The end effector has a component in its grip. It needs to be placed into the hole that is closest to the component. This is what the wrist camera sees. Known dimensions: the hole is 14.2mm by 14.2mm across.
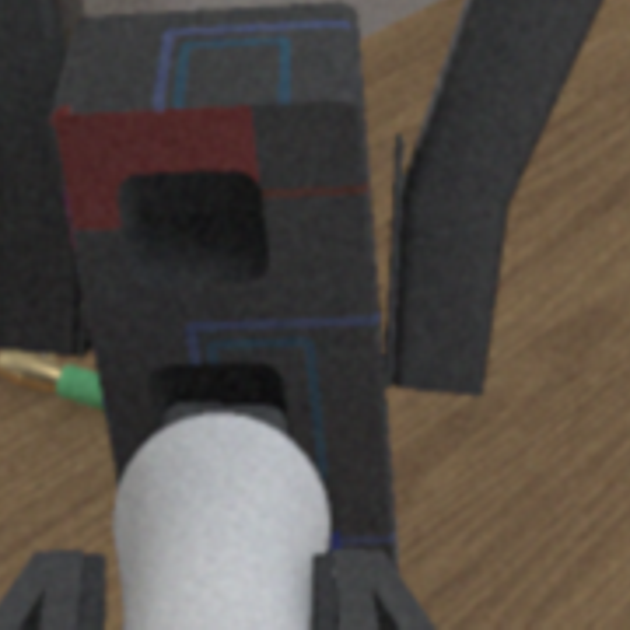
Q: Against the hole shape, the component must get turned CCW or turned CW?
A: CCW
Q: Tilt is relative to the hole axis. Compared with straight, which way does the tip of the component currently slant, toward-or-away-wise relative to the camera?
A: Away from the camera
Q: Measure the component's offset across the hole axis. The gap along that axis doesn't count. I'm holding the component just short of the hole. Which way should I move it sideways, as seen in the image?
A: Left.
